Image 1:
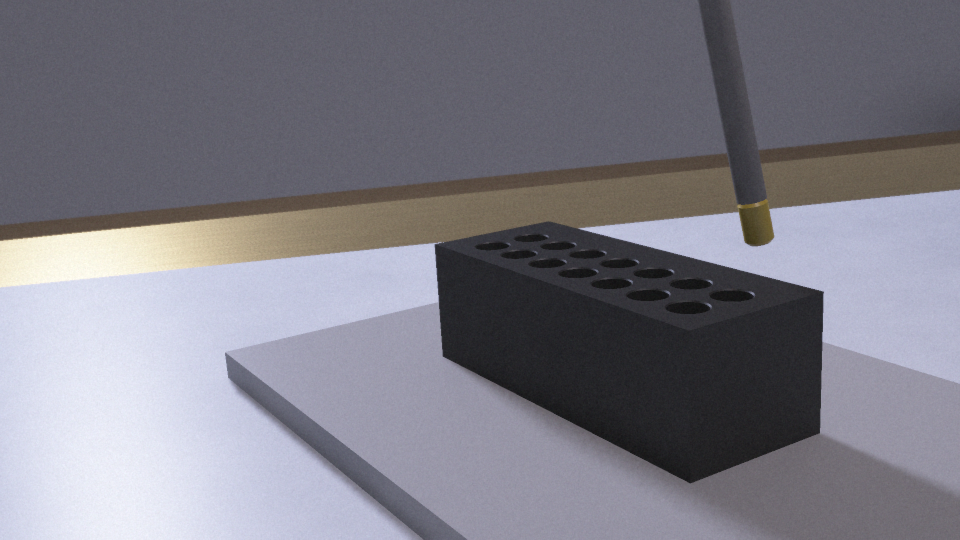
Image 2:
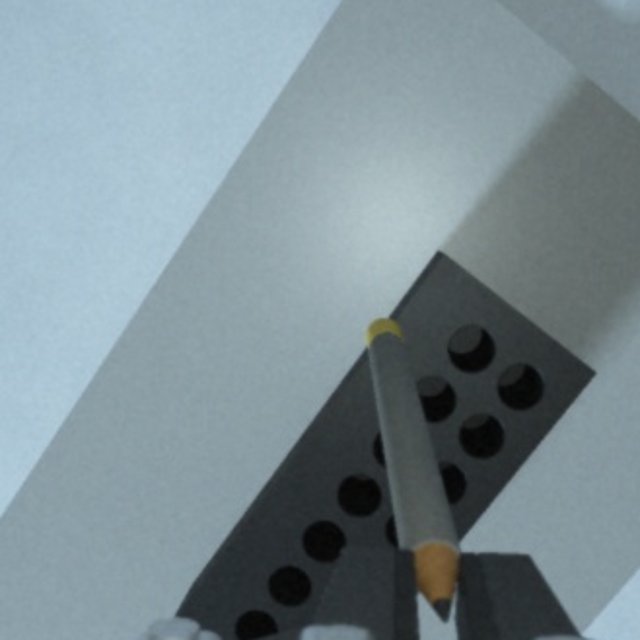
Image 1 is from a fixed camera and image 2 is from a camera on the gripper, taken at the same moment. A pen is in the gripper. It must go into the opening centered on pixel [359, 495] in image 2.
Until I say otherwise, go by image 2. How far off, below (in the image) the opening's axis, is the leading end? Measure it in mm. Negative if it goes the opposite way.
-39.7

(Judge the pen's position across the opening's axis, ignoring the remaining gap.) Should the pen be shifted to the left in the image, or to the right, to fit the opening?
It should be shifted to the left.

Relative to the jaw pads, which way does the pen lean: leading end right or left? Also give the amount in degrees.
4.6 deg left

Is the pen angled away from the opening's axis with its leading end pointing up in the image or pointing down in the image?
up
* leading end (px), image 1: (760, 242)
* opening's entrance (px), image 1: (619, 262)
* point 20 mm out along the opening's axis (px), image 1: (617, 194)
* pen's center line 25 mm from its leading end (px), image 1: (742, 151)
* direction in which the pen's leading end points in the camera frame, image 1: [0.25, 0.93, 0.25]
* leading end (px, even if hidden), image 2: (383, 334)
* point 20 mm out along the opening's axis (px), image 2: (356, 519)
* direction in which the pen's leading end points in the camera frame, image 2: [-0.05, -0.45, 0.89]
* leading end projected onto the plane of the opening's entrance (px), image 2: (383, 330)
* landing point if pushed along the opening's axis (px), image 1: (759, 273)

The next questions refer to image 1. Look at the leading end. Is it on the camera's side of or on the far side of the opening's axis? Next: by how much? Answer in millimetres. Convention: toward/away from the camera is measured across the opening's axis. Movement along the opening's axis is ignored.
12.9 mm to the camera's side

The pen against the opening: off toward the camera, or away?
toward the camera

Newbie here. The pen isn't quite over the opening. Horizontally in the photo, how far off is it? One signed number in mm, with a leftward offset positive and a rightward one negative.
-38.0 mm

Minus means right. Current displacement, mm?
-38.0 mm
